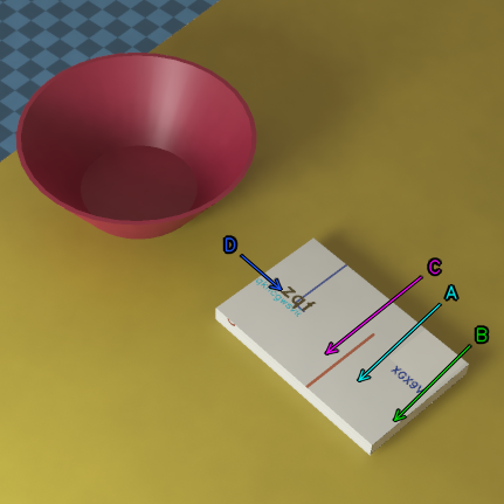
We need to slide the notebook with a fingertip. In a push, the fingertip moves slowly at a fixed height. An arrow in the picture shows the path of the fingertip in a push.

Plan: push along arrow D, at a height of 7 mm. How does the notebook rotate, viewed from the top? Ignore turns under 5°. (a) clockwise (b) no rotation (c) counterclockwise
b
